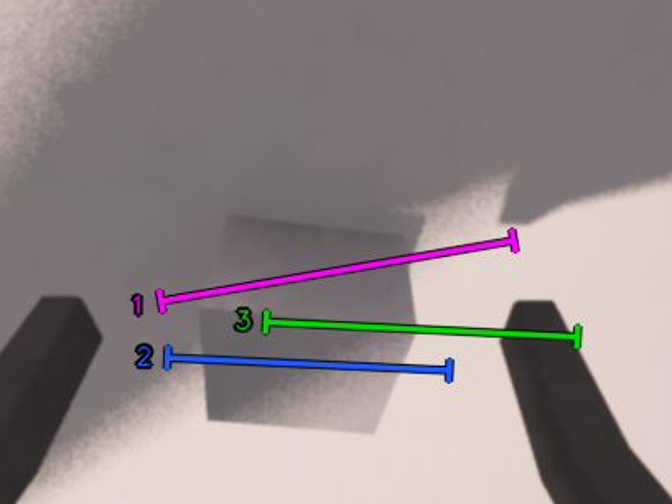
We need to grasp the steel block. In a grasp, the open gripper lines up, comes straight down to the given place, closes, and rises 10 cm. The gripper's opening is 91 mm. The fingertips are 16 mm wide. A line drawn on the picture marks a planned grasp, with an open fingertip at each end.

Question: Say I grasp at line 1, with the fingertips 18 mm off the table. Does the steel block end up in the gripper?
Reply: No
